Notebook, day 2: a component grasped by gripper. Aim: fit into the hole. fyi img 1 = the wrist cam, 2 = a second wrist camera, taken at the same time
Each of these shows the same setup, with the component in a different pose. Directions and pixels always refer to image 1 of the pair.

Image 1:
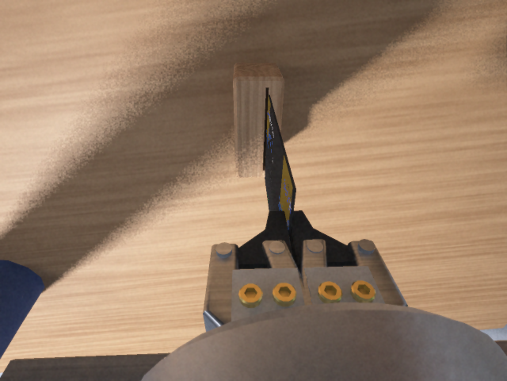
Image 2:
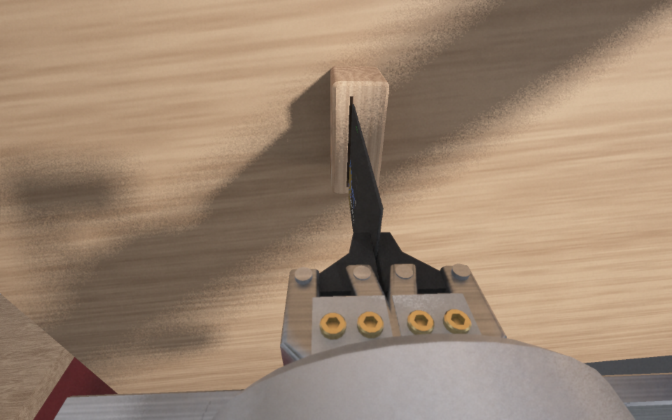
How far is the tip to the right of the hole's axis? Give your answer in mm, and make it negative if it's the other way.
0.0
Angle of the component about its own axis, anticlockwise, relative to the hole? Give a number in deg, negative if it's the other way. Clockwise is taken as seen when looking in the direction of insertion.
0
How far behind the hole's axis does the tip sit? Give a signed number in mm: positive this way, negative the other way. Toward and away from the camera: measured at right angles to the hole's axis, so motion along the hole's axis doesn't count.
0.0
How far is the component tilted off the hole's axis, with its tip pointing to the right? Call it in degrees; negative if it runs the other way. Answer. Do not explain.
0
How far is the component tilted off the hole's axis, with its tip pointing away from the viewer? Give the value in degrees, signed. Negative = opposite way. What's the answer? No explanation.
0
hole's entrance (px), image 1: [265, 133]
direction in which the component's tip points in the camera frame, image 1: [-0.04, -0.59, 0.80]

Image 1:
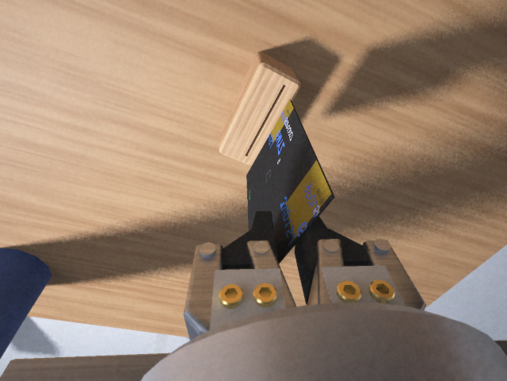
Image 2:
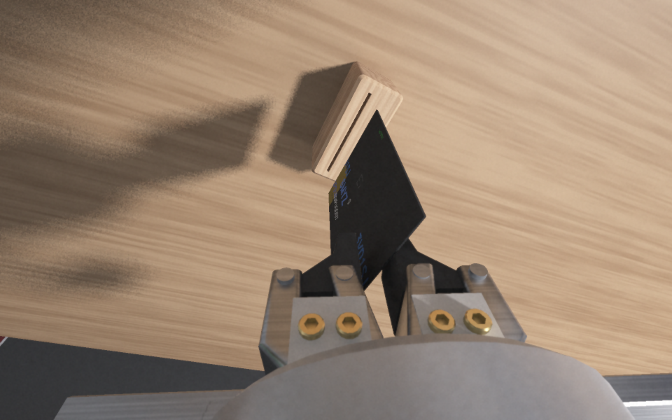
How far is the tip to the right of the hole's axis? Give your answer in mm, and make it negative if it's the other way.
-0.3
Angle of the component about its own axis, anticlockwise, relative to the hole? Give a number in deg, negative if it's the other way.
0
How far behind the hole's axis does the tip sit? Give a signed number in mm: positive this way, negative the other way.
-0.2
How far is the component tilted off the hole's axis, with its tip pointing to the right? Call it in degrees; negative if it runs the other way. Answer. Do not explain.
0
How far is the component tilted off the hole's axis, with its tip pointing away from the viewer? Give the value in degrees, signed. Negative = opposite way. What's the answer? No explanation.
0
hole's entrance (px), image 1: [264, 123]
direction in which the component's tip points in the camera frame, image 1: [-0.04, -0.59, 0.80]
